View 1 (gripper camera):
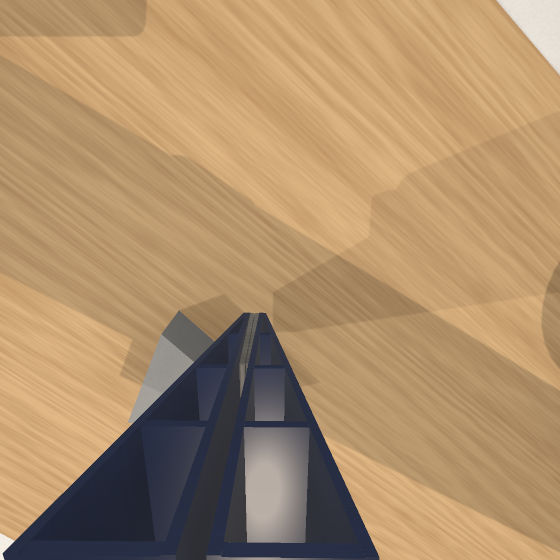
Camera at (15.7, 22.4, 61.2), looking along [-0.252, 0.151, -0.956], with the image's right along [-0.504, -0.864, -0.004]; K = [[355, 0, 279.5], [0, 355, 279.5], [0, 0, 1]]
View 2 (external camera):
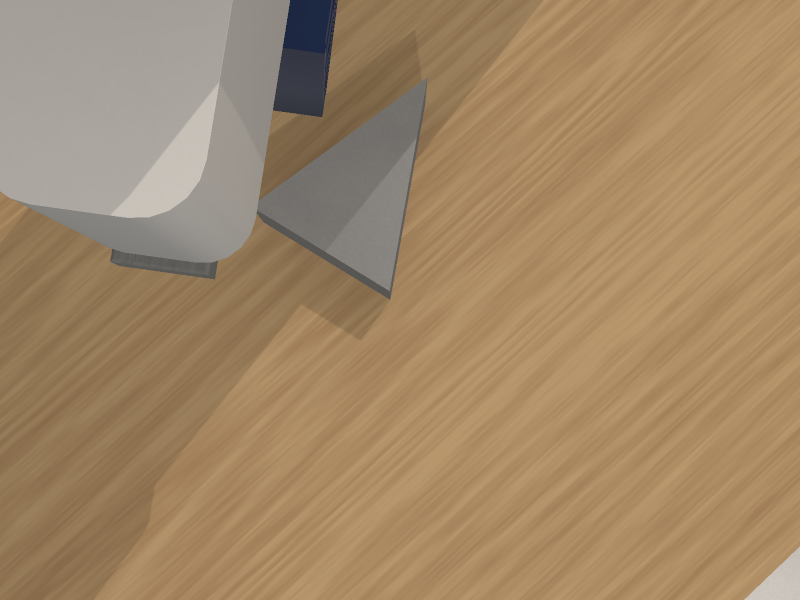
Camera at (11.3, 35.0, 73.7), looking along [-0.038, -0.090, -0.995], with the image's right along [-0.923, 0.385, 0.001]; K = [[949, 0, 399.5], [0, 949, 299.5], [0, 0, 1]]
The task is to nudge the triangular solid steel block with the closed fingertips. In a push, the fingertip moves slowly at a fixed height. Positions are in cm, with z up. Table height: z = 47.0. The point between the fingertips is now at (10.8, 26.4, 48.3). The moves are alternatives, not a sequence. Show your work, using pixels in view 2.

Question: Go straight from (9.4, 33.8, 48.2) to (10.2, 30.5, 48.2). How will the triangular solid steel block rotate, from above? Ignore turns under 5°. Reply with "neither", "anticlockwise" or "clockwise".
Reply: Center of mass: (358, 199)
Path: (447, 324) to (370, 223)
Looking along the push, its line passes 0.1 cm left of the center of mass.
The fingertip meets that side 43° from head-on, so it slides along it, and the force ends up left of the center of mass.
That turns it clockwise.
Answer: clockwise

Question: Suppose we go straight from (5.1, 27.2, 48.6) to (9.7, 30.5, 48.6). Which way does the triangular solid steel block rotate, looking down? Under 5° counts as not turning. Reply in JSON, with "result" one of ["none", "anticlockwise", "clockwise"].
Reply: Center of mass: (358, 199)
Path: (497, 41) to (388, 216)
Looking along the push, its line passes 1.0 cm left of the center of mass.
The fingertip meets that side 68° from head-on, so it slides along it, and the force ends up near the center of mass.
Answer: {"result": "none"}

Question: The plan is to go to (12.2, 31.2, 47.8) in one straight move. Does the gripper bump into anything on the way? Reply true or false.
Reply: Path of the gripper's tip: (292, 97) to (314, 276)
Height above the table: 1.3 cm to 0.8 cm
After 1.0 cm, a finger hits the triangular solid steel block at (327, 150).
Answer: true
